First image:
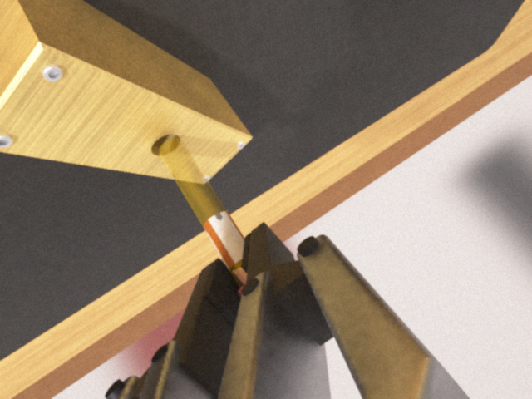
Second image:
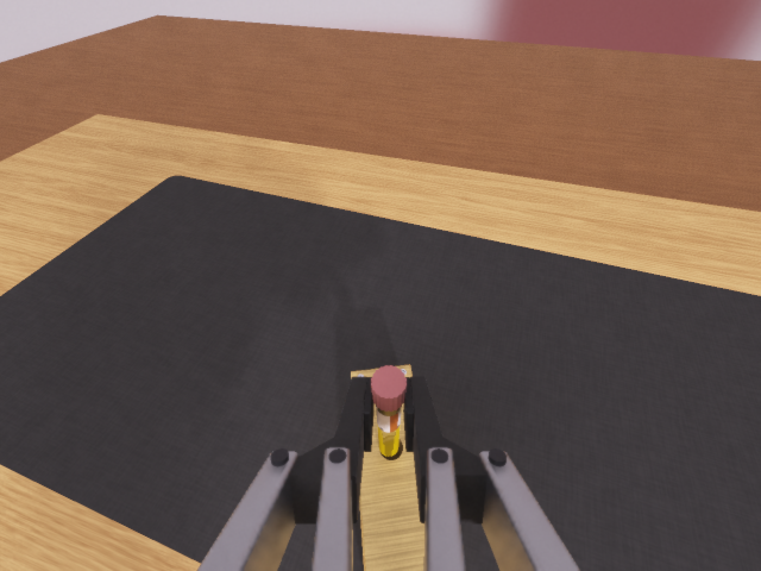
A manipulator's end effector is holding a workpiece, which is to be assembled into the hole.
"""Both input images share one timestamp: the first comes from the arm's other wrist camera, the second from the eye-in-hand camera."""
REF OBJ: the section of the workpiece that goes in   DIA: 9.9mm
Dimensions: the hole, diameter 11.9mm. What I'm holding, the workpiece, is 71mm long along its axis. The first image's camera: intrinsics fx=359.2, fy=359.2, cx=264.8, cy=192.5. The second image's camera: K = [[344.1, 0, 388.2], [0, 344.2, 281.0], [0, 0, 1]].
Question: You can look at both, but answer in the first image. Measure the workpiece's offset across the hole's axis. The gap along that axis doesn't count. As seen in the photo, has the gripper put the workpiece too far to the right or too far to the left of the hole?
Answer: It has put it too far to the right.

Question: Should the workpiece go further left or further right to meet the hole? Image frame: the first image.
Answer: left

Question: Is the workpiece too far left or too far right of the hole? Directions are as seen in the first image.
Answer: right
